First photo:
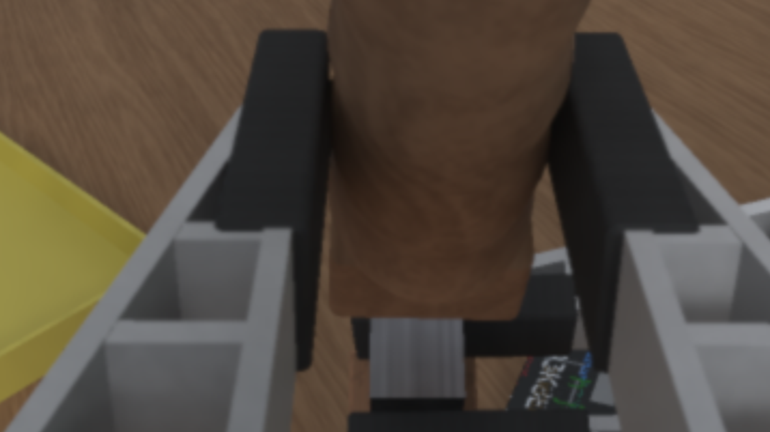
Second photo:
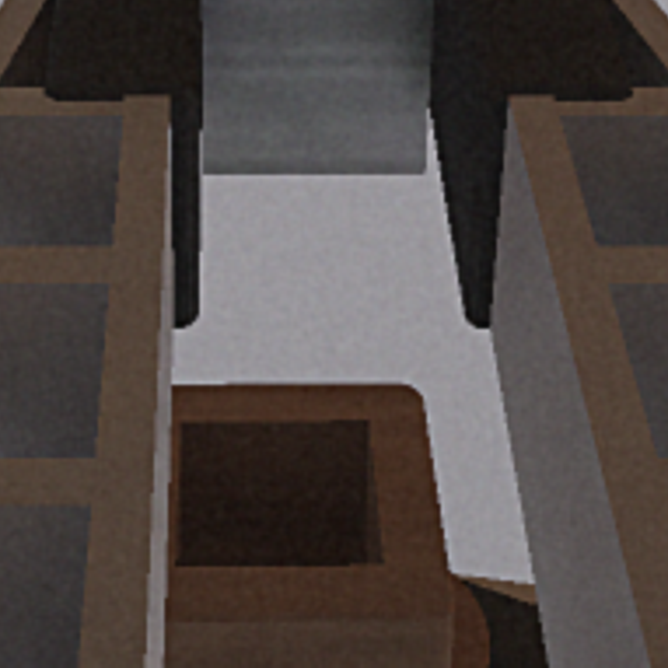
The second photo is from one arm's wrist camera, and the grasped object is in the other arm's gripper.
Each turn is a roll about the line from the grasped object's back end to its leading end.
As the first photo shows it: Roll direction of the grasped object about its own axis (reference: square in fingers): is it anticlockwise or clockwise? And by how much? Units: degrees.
0 degrees
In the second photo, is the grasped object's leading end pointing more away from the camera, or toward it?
toward
